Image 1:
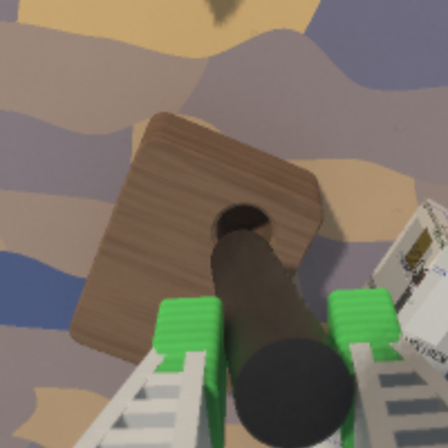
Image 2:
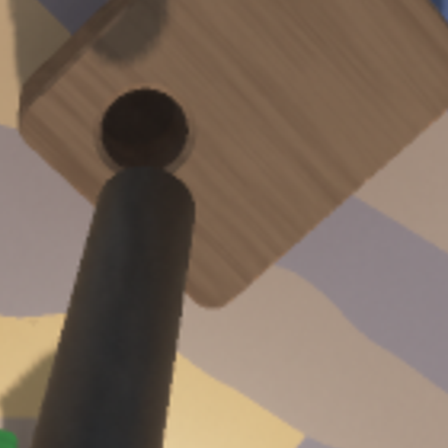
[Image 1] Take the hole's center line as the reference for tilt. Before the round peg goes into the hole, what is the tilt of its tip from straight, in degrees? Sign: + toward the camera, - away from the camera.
-17°
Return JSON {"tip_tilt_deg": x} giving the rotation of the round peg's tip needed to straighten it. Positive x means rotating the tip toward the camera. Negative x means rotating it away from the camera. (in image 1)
{"tip_tilt_deg": 17}
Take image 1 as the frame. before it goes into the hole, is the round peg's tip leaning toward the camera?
no
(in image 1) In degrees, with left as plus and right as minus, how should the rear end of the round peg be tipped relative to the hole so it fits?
+4°
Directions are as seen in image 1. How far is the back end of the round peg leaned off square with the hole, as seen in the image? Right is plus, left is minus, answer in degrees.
4°
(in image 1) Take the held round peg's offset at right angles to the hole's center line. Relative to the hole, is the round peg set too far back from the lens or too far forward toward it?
Too far forward toward the lens, 5.7 mm.
